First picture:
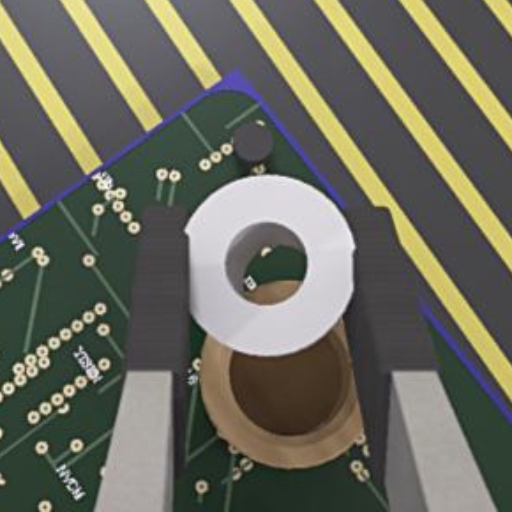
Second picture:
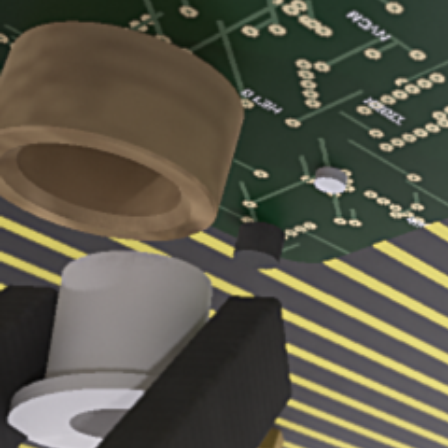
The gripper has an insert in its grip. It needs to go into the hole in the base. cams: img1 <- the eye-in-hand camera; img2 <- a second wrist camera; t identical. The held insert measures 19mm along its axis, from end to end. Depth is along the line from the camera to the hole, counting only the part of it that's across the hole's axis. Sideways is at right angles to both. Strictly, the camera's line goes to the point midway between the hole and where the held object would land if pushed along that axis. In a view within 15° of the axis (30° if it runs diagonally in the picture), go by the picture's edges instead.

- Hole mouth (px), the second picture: (97, 190)
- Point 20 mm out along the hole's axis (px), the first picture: (300, 364)
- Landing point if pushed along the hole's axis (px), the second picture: (152, 239)
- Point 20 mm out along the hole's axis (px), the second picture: (47, 340)
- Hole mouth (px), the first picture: (290, 372)
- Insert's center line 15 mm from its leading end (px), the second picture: (125, 390)
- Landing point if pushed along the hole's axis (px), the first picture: (277, 287)

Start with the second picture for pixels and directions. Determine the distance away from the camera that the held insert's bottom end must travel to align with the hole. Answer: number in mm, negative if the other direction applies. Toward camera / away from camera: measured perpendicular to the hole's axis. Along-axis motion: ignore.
-10.0
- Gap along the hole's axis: 6.4 mm

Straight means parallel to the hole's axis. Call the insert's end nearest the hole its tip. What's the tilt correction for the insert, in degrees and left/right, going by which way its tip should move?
7.4° right

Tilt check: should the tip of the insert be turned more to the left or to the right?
right
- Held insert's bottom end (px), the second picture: (139, 282)
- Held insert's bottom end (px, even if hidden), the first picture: (280, 281)
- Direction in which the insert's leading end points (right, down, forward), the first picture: [0.15, 0.29, 0.95]
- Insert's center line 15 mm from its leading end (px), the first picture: (269, 267)
